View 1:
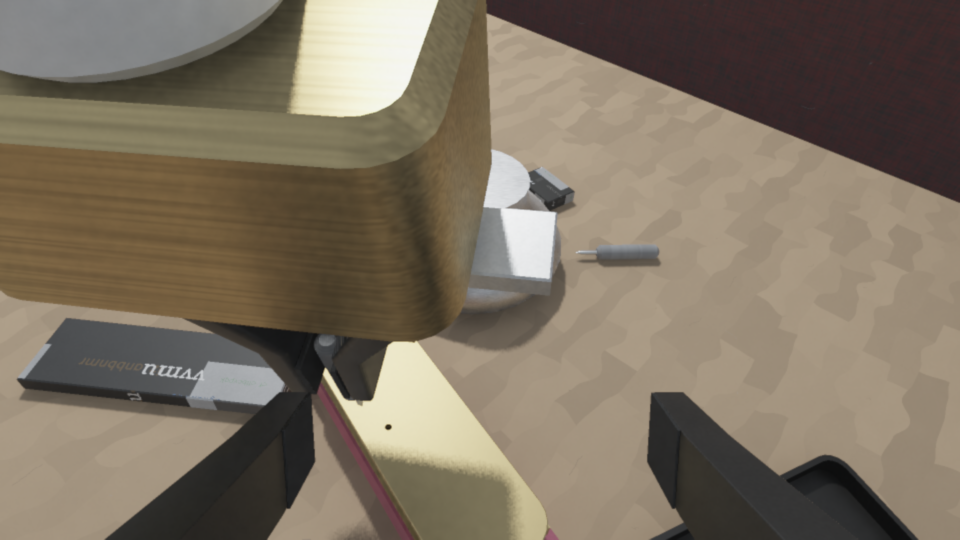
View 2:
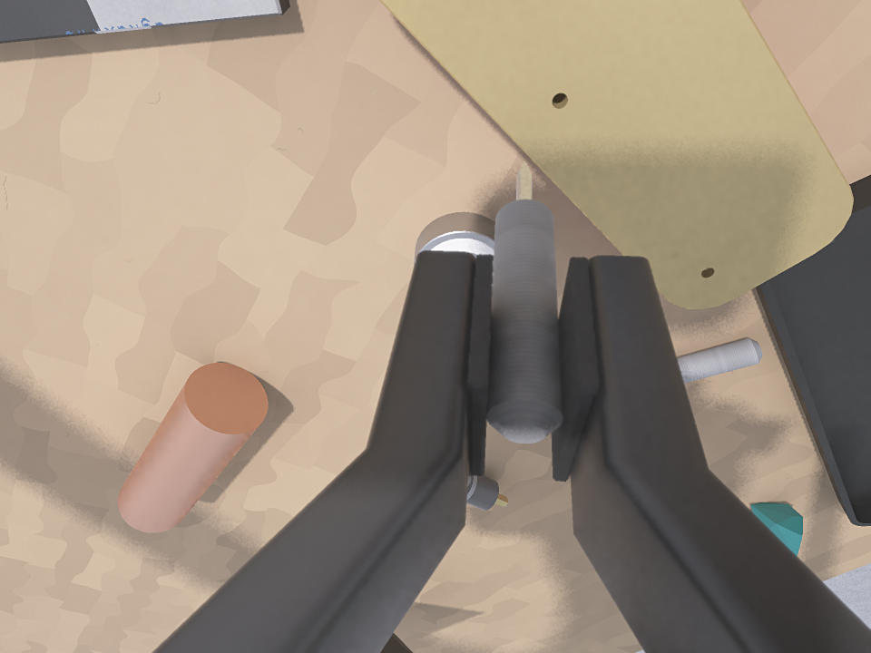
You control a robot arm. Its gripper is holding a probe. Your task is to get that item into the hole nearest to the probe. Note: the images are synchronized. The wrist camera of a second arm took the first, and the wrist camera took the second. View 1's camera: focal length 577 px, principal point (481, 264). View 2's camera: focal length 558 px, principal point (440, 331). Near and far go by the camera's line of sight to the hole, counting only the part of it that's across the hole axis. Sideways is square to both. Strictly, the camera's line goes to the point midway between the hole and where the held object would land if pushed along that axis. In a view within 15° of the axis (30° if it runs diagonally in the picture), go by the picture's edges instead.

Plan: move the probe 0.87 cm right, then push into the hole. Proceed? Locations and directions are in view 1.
No. Swing the probe's back end 7.8° right and 8.1° away from the camera, pivoting on its tip. Then make that move, and guide it straight in.
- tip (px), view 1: (362, 406)
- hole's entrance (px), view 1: (388, 427)
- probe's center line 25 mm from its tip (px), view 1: (346, 376)
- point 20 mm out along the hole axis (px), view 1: (385, 398)
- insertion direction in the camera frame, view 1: [-0.06, 0.72, 0.69]
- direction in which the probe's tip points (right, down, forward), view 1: [0.04, 0.59, 0.80]
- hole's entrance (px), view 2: (559, 100)
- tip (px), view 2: (524, 161)
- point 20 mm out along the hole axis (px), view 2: (576, 147)
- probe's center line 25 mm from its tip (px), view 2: (524, 270)
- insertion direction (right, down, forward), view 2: [0.02, -0.68, 0.73]
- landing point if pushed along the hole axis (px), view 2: (516, 119)
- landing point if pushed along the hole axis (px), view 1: (366, 431)
